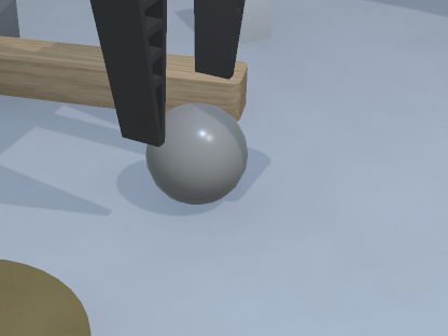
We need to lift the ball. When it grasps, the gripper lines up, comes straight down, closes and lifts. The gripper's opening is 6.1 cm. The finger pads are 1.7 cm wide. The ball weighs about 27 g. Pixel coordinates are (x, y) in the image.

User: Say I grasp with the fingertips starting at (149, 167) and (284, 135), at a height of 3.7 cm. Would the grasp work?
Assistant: No
